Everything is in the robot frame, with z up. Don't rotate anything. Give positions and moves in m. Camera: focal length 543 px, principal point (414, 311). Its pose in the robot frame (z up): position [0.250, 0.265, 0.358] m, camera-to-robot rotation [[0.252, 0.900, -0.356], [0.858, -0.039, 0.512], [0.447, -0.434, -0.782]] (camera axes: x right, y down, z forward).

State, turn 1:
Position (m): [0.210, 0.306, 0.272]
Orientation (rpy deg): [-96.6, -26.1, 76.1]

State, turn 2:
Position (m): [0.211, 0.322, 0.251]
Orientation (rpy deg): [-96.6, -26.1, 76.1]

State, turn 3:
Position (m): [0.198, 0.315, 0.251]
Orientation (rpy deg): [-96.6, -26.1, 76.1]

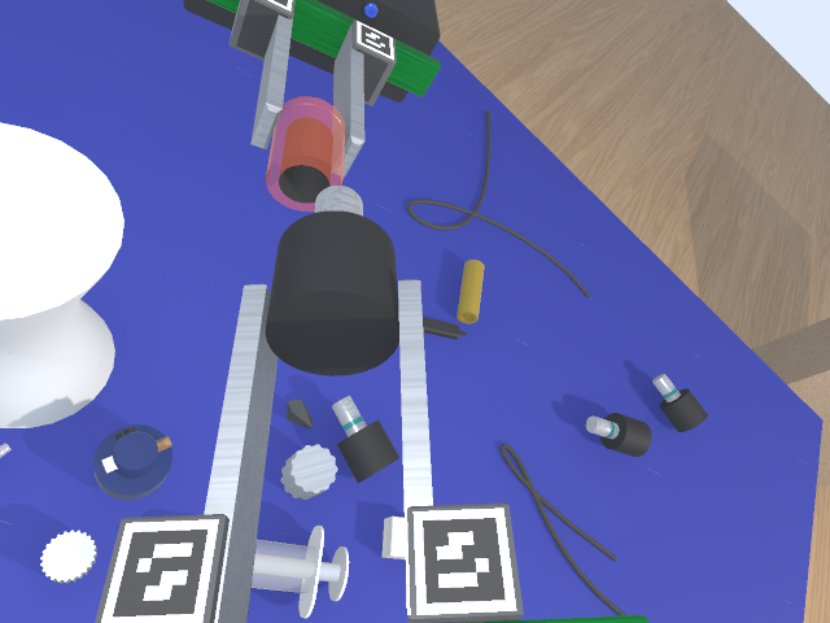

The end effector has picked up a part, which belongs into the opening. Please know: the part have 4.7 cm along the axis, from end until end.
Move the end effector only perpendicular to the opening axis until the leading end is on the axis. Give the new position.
[0.196, 0.307, 0.243]
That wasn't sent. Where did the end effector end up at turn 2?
[0.211, 0.322, 0.251]
